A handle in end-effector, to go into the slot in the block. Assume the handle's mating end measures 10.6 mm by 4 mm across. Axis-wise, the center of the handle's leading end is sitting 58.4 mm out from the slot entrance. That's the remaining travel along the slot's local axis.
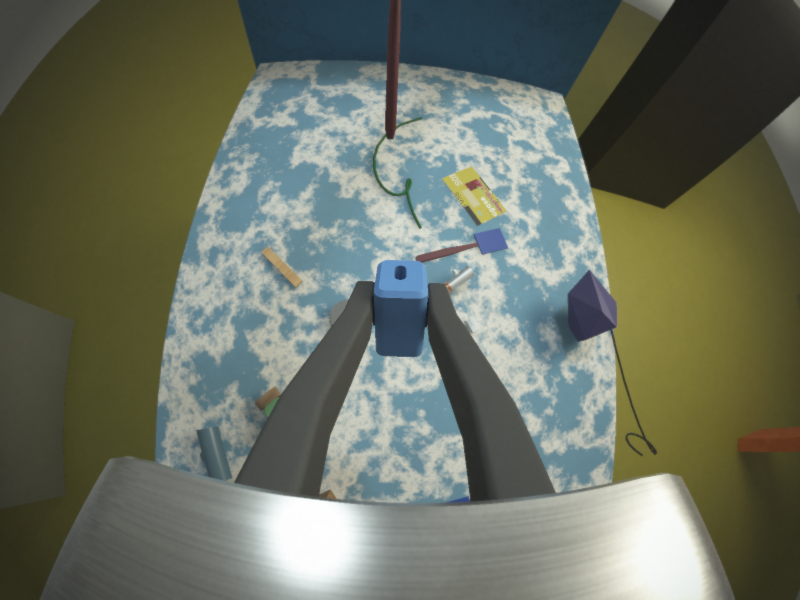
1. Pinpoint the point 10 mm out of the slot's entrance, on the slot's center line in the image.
[400, 252]
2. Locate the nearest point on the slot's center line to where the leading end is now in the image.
[404, 138]
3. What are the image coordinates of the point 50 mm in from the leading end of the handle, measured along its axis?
[395, 6]
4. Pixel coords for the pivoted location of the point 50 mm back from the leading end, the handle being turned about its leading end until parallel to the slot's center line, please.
[392, 5]
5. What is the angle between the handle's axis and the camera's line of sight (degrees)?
81 degrees
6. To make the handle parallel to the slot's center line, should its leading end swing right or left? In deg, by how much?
Right, 1 degree
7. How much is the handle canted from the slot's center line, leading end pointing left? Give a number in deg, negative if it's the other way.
1
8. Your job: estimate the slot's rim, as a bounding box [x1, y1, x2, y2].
[394, 265, 406, 279]
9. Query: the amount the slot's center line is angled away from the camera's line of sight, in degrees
58 degrees
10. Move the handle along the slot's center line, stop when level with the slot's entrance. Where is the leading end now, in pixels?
[388, 272]
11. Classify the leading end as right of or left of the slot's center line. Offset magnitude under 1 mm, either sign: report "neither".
Left
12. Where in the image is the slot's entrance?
[400, 272]
